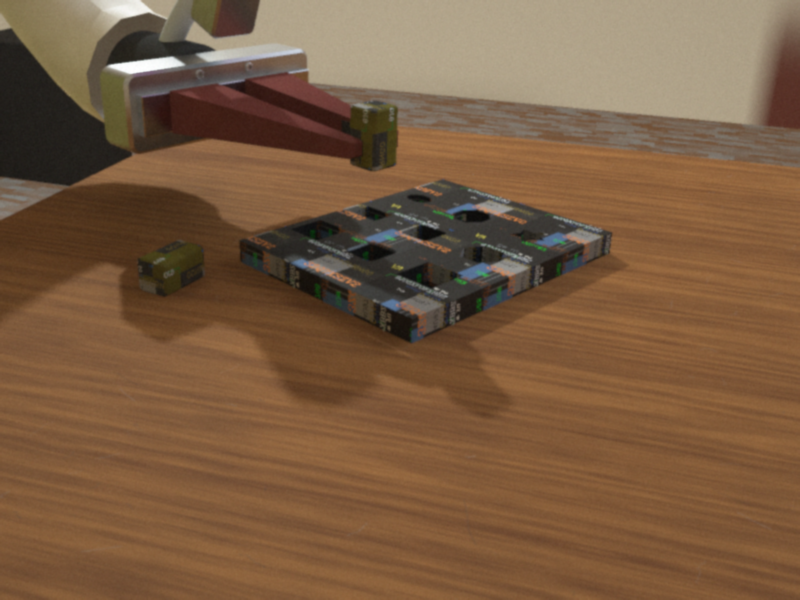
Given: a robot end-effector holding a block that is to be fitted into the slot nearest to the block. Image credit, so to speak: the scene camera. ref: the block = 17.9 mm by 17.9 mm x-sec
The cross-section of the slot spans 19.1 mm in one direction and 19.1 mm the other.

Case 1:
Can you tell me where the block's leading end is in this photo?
(373, 165)
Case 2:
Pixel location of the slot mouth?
(371, 251)
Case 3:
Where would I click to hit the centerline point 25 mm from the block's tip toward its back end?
(373, 115)
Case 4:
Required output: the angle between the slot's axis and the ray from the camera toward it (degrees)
67.9°
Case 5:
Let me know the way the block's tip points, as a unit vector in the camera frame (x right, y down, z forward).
[-0.03, 0.91, 0.42]
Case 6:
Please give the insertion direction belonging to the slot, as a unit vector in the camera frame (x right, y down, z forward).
[-0.02, 0.91, 0.42]
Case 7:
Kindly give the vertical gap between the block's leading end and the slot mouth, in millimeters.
46.3 mm
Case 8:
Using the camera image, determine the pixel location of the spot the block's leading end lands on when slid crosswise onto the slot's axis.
(372, 164)
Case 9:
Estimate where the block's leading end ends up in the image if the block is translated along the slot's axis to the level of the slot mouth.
(371, 251)
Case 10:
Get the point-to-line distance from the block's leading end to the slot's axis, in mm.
0.5 mm
